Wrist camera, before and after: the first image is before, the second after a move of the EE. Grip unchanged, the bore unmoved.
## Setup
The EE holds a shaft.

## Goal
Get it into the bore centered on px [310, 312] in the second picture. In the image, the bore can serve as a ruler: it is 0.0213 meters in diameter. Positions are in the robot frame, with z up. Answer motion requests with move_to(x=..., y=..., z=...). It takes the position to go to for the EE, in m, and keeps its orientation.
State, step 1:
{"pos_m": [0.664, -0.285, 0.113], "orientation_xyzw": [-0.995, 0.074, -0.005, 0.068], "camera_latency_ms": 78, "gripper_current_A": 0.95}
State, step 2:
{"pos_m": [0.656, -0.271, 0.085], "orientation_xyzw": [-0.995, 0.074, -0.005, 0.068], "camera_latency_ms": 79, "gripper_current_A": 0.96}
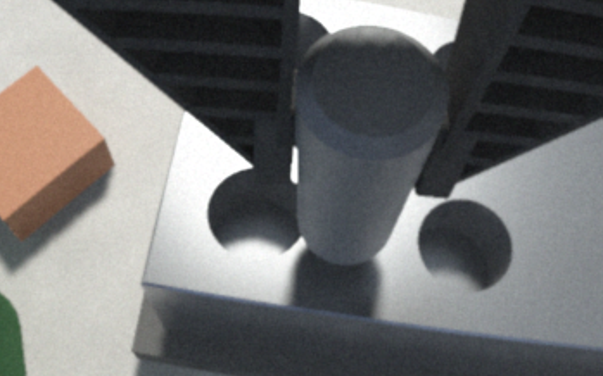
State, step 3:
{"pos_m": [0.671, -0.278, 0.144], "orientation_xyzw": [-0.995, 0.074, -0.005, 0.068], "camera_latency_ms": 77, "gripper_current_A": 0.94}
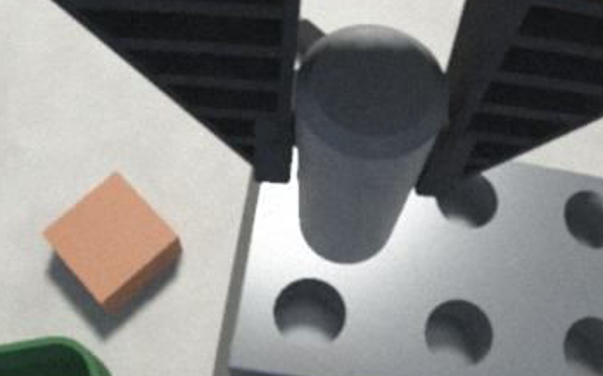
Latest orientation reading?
[-0.995, 0.074, -0.005, 0.068]
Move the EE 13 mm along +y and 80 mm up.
move_to(x=0.671, y=-0.265, z=0.224)
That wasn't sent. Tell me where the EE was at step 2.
[0.656, -0.271, 0.085]
